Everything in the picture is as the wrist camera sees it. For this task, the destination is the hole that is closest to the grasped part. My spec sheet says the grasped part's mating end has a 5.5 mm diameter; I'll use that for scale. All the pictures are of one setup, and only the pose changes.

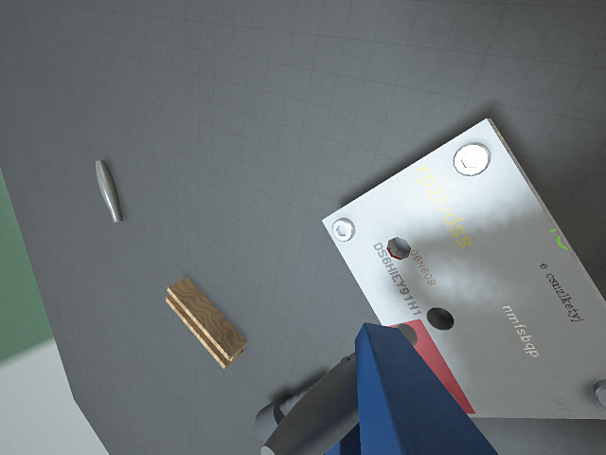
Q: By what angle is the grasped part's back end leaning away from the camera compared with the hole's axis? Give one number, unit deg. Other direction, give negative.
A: -4
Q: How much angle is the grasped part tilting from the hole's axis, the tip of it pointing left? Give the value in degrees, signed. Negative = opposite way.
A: -9
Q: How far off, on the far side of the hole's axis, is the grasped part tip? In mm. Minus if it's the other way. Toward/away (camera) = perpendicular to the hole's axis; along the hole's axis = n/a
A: -1
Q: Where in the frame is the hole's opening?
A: (439,319)

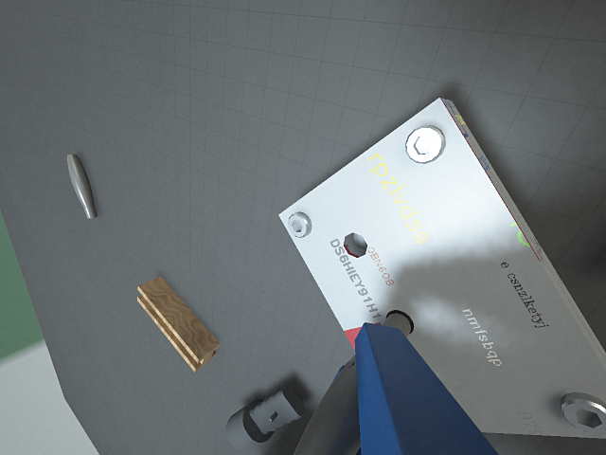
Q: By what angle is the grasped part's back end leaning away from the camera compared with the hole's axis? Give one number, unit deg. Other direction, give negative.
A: 0
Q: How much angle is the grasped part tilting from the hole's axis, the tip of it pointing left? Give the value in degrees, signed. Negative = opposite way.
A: 0
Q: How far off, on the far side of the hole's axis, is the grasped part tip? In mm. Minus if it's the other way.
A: 0
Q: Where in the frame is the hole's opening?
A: (399,322)

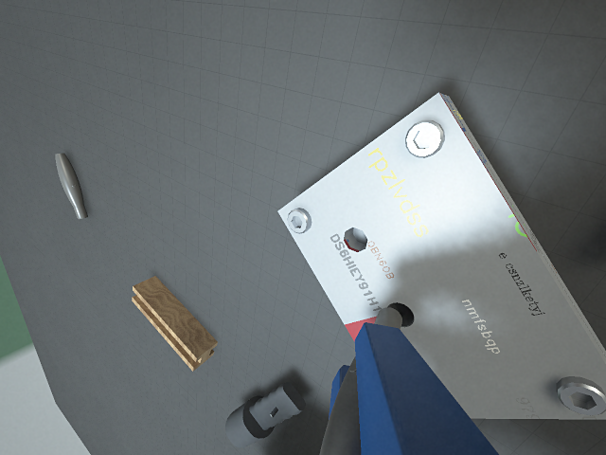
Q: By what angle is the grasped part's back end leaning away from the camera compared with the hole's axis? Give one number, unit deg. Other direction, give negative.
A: 0
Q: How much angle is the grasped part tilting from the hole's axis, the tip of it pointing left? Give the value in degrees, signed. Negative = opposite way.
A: 7
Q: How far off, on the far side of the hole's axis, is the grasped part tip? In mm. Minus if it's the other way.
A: 1
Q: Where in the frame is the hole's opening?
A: (399,315)

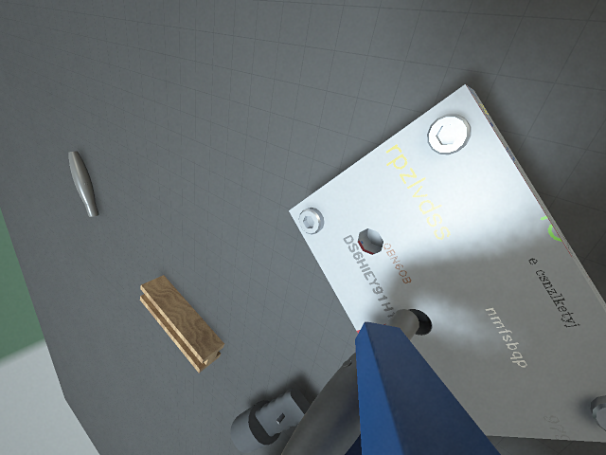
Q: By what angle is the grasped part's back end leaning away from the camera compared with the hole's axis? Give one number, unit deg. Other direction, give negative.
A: 7
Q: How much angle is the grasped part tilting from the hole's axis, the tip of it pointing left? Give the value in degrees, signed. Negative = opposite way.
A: -4
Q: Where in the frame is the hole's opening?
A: (416,322)

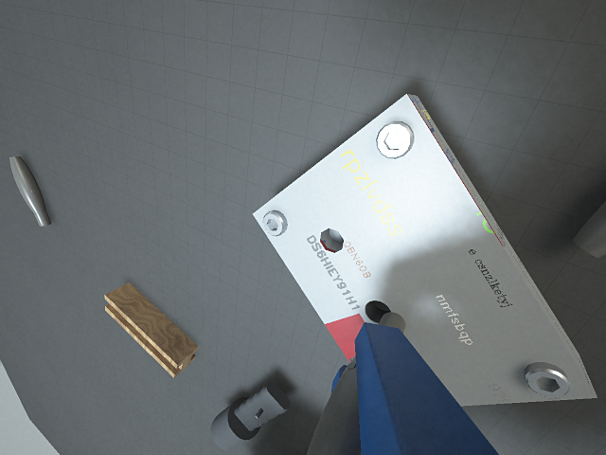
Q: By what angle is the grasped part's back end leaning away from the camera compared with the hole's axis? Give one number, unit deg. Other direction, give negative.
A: -2
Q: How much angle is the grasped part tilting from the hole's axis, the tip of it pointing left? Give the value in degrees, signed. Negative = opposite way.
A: -2
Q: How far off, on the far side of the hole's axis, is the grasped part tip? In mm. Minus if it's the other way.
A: 0
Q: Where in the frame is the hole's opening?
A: (377,312)

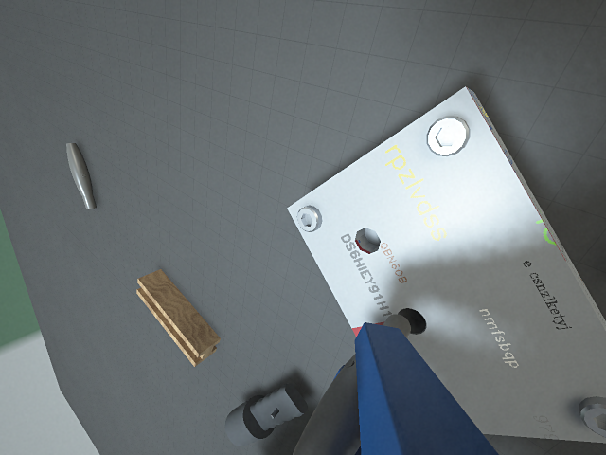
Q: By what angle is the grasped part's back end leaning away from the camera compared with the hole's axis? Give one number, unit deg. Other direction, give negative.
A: 0
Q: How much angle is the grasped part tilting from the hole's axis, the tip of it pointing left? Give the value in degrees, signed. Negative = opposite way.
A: 0
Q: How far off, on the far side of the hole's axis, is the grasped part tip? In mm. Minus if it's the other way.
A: 2
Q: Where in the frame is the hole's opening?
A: (411,321)

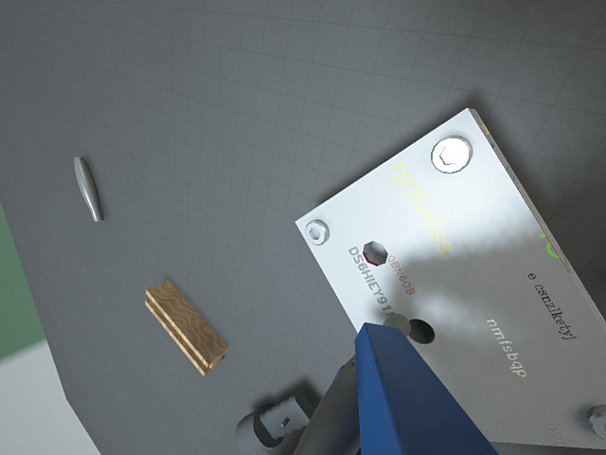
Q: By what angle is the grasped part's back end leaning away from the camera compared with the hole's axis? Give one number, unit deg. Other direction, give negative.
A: 0
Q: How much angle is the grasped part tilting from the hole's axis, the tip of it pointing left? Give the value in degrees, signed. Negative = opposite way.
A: 0
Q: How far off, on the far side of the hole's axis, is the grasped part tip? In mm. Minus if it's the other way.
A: -1
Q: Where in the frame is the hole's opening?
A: (419,331)

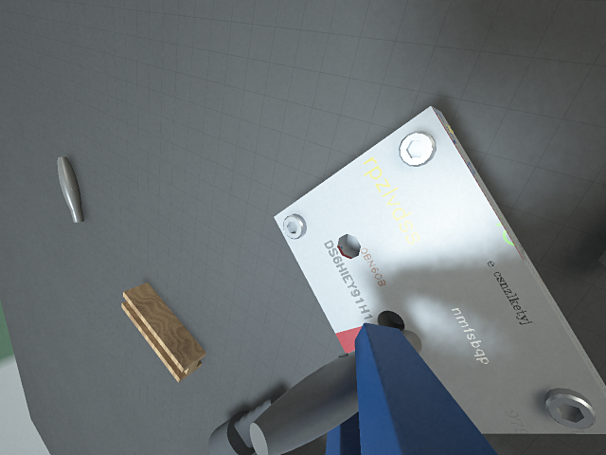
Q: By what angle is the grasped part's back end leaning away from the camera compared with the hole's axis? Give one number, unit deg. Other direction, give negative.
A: -1
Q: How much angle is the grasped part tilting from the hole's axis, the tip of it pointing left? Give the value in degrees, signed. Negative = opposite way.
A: -17
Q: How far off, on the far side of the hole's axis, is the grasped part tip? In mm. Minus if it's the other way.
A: 0
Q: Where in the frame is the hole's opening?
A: (390,323)
